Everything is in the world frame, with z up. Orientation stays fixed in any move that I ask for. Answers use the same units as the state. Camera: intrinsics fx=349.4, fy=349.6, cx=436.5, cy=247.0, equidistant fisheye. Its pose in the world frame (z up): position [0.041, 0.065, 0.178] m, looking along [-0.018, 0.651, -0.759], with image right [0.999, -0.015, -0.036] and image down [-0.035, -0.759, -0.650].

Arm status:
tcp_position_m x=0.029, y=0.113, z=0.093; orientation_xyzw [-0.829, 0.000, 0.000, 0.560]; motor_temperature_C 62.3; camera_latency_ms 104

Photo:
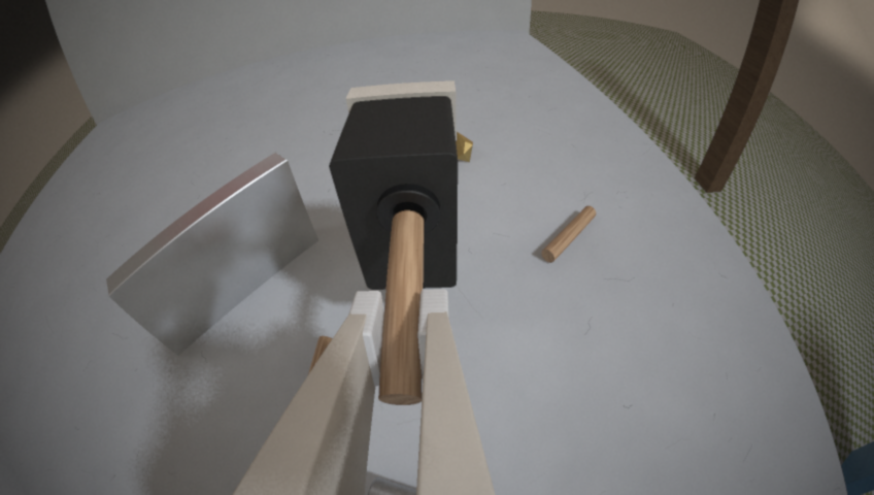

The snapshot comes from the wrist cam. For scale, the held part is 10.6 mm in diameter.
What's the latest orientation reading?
[-0.829, 0.000, 0.000, 0.560]
